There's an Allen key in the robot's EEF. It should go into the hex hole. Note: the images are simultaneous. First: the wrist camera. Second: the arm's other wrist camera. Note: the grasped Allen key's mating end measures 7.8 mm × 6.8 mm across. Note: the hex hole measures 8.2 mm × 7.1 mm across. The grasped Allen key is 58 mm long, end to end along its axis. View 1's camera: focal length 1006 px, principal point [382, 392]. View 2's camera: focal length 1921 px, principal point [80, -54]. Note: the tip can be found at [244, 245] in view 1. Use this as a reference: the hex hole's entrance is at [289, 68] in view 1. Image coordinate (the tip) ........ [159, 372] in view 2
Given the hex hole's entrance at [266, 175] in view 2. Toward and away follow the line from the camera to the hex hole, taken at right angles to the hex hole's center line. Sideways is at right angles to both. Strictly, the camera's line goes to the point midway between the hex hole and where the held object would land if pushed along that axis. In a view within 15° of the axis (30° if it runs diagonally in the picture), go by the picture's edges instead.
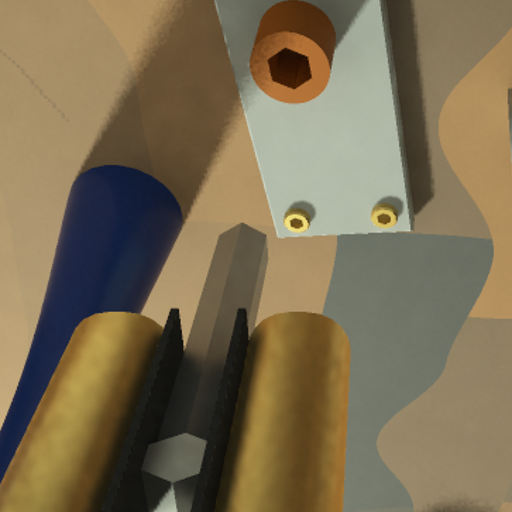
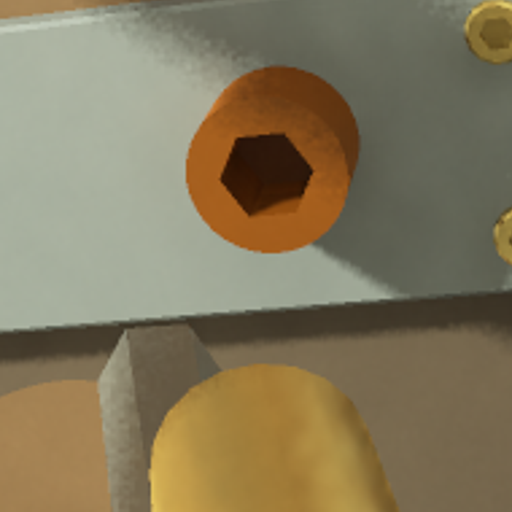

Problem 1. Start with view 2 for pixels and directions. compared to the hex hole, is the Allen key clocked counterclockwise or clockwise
clockwise
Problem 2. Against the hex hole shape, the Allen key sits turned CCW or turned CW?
CW
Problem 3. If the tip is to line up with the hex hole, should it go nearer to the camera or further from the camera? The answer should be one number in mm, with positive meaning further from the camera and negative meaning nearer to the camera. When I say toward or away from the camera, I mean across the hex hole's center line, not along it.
0.5
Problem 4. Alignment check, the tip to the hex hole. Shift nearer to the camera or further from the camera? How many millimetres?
Further, 0.5 mm
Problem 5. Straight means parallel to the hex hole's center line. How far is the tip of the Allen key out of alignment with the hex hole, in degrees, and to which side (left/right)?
16 degrees, left
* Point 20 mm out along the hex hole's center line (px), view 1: [273, 138]
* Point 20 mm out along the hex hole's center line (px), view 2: [229, 253]
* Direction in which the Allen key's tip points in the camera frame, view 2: [-0.04, -0.24, 0.97]
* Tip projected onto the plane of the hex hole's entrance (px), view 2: [259, 165]
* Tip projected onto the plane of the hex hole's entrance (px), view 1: [285, 71]
